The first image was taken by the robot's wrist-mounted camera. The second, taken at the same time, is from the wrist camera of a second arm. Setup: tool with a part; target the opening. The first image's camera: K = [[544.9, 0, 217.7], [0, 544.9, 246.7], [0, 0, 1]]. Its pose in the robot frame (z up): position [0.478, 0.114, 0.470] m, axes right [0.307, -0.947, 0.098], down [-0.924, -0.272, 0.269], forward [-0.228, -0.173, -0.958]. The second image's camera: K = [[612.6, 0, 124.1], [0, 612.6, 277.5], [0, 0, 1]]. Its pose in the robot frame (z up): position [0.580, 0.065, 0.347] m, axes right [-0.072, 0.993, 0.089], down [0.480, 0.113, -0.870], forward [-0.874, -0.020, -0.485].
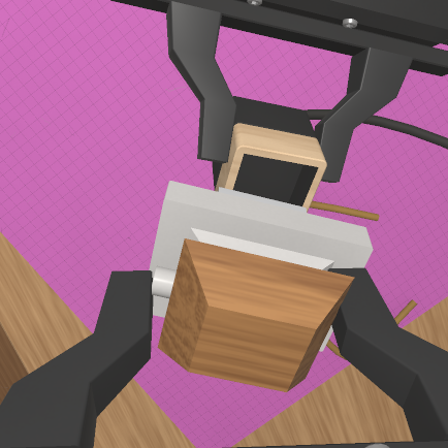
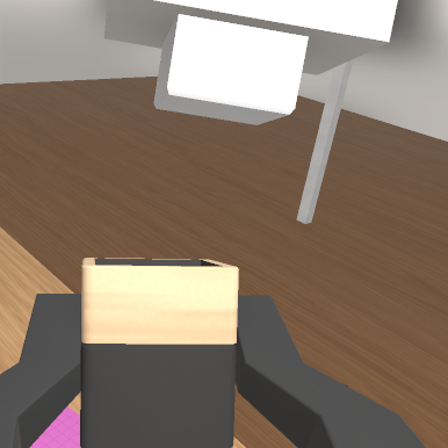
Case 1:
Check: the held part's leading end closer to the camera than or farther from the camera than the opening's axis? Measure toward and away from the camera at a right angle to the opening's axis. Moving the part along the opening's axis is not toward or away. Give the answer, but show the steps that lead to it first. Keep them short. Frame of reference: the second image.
The second image: tip at (217, 111), opening at (153, 262)
The first image: tip at (250, 231), opening at (270, 192)
Let g be the gap along the axis, d the offset away from the second image's camera, and s the offset to the right in the second image
s ≈ 13.0 mm
In the second image it looks 32.1 mm out along the axis: 1.0 g + 0.06 d = 32.1
In the first image it looks 9.9 mm out along the axis: 0.58 g + 0.65 d - 0.48 s = 9.9
Solving: g = 32.3 mm, d = -4.0 mm
So: Closer

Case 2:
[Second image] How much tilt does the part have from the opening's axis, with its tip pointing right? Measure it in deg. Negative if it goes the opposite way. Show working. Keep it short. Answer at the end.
Tip at (217, 111)
20 mm back along its center line: (233, 13)
If it were straight, that would be at (219, 13)
The difference has a component of 13.7 px right
At about 4.86 px/mm, that's 13.7 / 4.86 = 2.8 mm
Its rear end leans asin(2.8 / 20) = 8° that way, so its tip points left
So: -8

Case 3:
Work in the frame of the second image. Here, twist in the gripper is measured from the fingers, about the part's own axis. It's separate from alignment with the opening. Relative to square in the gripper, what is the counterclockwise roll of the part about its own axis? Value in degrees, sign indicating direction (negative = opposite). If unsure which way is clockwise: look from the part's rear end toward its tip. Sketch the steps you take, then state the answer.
Across its tip, its midline runs from (161, 102) to (271, 120)
Square in the fingers, that would run from (164, 101) to (267, 121)
So it's rolled about 12° clockwise
So: -12

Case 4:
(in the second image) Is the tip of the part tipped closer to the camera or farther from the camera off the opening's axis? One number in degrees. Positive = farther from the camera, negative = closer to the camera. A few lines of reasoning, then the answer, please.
If it were straight, the part would be seen about 101° from end-on
It's seen about 98° from end-on
Its rear end leans 101 - 98 = 3° closer to the camera, so its tip points farther from the camera
So: 3

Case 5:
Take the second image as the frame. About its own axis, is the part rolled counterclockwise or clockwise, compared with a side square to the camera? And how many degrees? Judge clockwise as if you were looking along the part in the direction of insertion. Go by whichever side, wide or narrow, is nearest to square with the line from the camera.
Counterclockwise, 10°
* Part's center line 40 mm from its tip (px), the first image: (250, 324)
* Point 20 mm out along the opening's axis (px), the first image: (278, 227)
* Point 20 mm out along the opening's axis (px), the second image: (155, 172)
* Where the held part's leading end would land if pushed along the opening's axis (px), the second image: (212, 264)
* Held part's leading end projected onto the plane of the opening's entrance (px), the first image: (241, 171)

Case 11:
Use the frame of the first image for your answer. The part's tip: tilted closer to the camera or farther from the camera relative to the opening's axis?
Farther

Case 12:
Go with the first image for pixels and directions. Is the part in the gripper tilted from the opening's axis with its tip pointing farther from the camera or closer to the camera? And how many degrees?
Farther, 7°
